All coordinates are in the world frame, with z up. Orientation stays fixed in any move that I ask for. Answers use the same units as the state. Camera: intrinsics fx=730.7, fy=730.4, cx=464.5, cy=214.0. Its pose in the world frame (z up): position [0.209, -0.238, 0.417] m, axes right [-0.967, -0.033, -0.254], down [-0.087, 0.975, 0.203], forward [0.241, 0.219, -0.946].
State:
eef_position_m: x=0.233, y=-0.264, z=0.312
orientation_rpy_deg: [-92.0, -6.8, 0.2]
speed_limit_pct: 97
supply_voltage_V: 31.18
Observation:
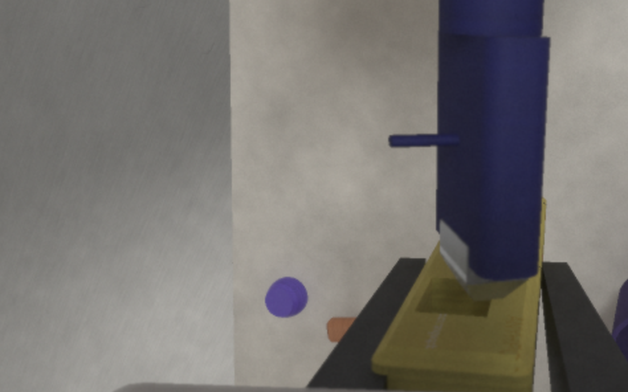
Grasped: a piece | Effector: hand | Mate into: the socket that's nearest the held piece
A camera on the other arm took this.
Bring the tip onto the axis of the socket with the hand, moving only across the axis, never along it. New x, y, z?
x=0.239, y=-0.264, z=0.304
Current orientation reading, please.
[-92.0, -6.8, 0.2]
